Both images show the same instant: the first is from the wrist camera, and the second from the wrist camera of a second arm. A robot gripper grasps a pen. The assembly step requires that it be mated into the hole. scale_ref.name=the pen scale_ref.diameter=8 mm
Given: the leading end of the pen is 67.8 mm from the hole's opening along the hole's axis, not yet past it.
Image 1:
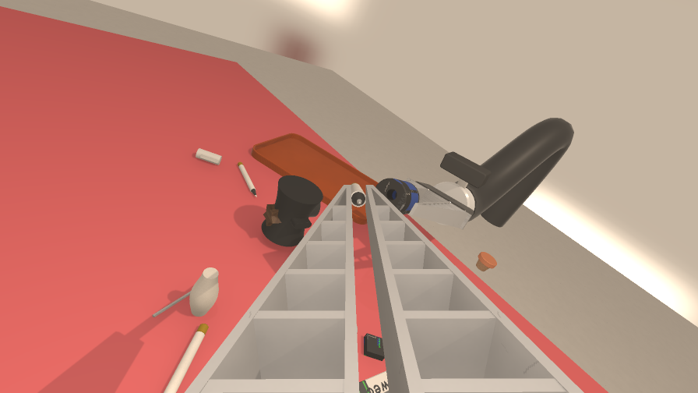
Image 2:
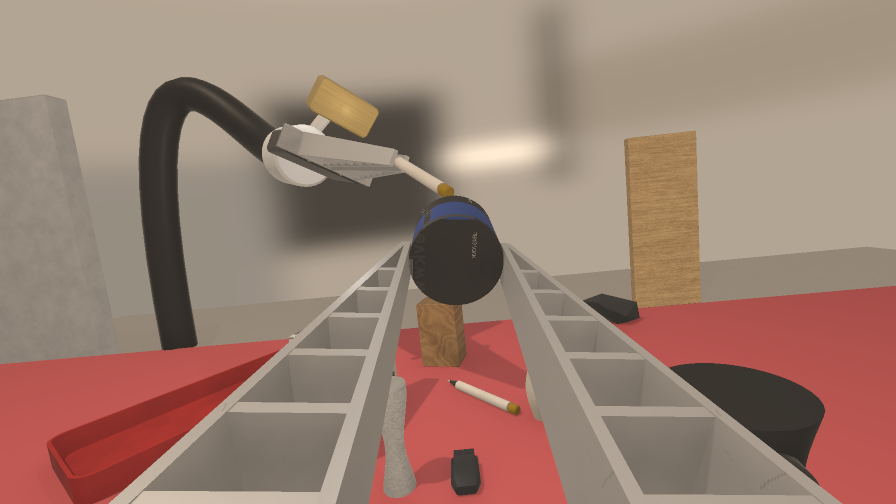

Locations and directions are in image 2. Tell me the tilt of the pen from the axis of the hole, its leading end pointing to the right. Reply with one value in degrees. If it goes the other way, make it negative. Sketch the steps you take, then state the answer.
Leading end at (449, 193)
50 mm back along its center line: (411, 170)
If it were straight, that would be at (448, 179)
The difference has a component of 35.3 px to the left
At about 1.41 px/mm, that's 35.3 / 1.41 = 25.0 mm
Its back end leans asin(25.0 / 50) = 30° that way, so its leading end points to the right
Answer: +30
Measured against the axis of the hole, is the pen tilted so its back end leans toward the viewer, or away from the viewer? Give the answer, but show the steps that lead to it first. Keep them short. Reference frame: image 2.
Leading end at (449, 193)
50 mm back along its center line: (411, 170)
If it were straight, that would be at (448, 179)
The difference has a component of 13.8 px toward the viewer
At about 1.42 px/mm, that's 13.8 / 1.42 = 9.7 mm
Its back end leans asin(9.7 / 50) = 11° that way, so its leading end points away from the viewer
Answer: toward
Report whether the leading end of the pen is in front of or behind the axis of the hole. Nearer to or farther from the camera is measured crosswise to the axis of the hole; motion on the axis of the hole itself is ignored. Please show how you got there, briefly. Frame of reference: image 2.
Image 2: leading end at (449, 193), hole at (450, 226)
Image 1: leading end at (354, 188), hole at (391, 194)
Let g be the gap along the axis, d the offset away from image 2's camera, and s the offset to the right in image 2
s ≈ 0.8 mm
In image 2 it looks 19.9 mm out along the axis: 0.28 g - 0.96 d + 0.01 s = 19.9
In image 1 it looks 26.9 mm out along the axis: 0.4 g + 0.45 d + 0.8 s = 26.9
Solving: g = 67.0 mm, d = -1.2 mm
Answer: in front
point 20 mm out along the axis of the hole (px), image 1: (382, 193)
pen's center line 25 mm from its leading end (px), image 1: (355, 191)
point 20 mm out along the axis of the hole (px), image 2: (449, 215)
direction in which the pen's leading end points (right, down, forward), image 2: [0.52, 0.43, -0.74]
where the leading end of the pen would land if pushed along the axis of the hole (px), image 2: (451, 223)
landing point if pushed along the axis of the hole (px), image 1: (391, 193)
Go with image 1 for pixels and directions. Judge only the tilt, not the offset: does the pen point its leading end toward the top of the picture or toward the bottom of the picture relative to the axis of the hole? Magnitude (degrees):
4 degrees up
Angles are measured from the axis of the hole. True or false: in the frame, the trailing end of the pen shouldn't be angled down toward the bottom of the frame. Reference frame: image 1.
True
